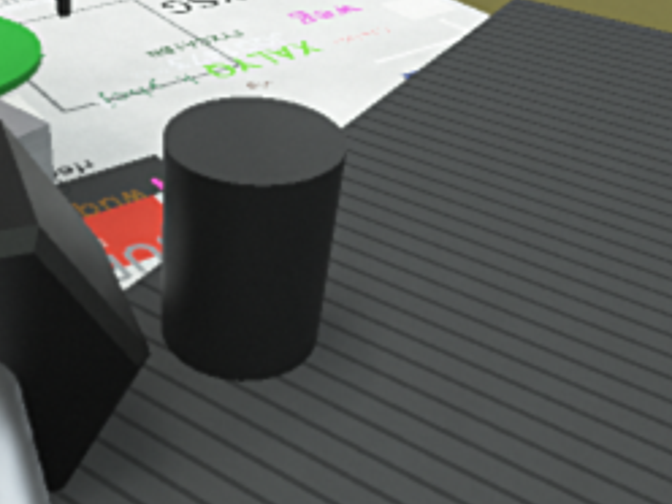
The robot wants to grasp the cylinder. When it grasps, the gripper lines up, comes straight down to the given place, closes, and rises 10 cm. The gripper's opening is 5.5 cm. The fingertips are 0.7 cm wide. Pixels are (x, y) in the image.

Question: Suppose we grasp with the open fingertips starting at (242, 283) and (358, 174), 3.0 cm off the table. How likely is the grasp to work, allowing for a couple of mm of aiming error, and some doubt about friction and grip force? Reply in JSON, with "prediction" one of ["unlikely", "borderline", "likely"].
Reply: {"prediction": "borderline"}
